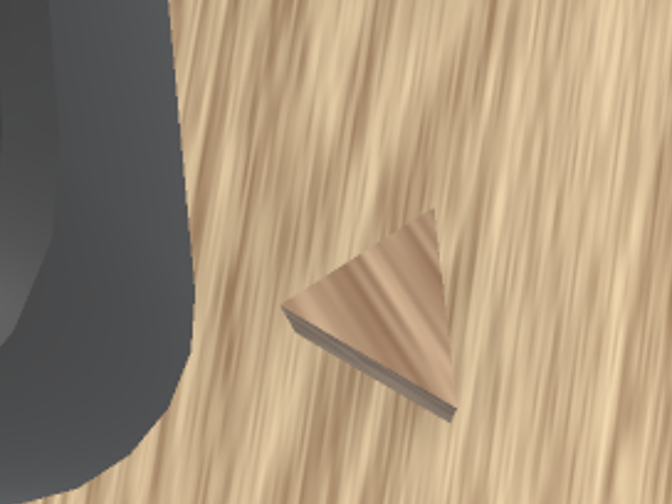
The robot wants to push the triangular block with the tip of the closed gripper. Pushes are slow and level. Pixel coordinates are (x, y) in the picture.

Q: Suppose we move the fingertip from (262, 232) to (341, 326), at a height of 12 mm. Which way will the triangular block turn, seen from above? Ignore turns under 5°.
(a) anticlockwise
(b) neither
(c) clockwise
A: a
